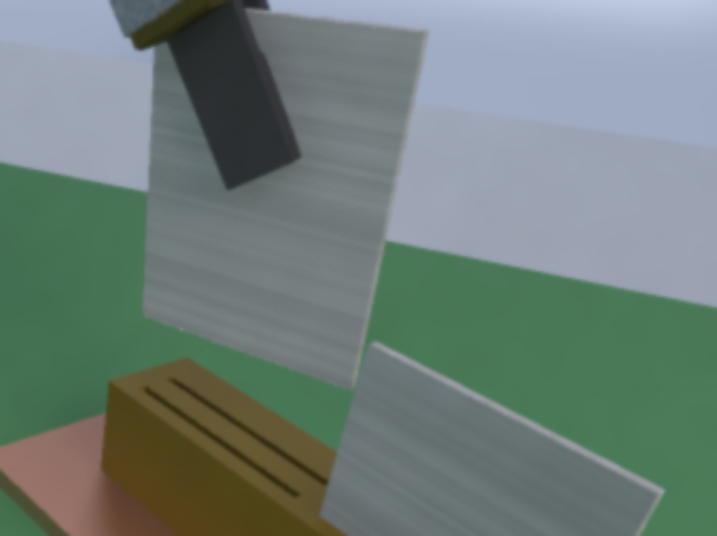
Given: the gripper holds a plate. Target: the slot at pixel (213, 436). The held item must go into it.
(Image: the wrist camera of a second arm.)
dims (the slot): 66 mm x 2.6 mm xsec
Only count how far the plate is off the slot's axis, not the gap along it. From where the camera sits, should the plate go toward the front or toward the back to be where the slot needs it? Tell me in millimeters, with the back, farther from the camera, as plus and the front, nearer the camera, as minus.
-2.7 mm
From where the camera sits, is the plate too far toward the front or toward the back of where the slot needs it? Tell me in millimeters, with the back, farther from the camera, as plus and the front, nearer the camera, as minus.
+2.7 mm
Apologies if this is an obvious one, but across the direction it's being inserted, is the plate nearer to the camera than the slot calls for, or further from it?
further
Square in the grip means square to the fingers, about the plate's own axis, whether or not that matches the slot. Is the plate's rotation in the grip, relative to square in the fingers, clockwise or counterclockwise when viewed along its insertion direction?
Clockwise
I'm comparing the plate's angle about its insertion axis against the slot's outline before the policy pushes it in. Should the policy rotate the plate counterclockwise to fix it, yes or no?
No.
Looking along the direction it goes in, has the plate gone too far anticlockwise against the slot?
Yes
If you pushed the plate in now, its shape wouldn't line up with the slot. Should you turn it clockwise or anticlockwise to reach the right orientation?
Turn it clockwise.
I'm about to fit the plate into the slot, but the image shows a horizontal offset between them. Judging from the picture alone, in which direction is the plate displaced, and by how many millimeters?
Right, 2.9 mm.
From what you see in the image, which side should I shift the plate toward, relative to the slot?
The left
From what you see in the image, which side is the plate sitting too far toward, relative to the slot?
The right
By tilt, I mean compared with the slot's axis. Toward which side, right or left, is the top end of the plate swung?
left
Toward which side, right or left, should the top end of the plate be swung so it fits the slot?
right
